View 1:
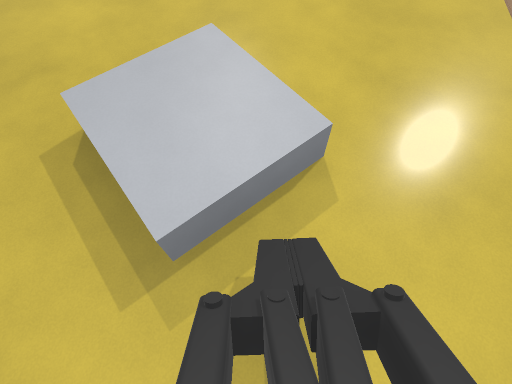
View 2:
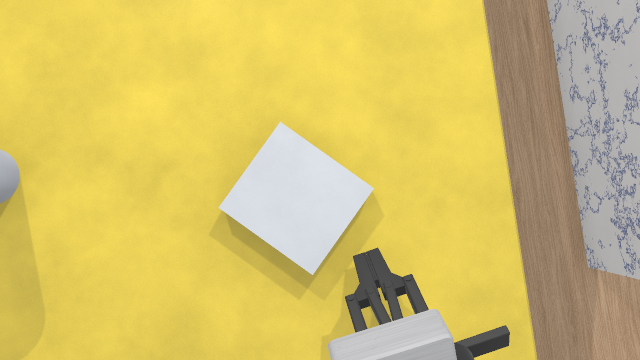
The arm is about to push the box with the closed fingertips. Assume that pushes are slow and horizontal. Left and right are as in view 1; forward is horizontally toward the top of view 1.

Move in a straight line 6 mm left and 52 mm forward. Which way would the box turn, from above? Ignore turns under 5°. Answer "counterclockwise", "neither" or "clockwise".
counterclockwise

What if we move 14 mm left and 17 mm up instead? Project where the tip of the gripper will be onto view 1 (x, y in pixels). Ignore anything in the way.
(245, 235)
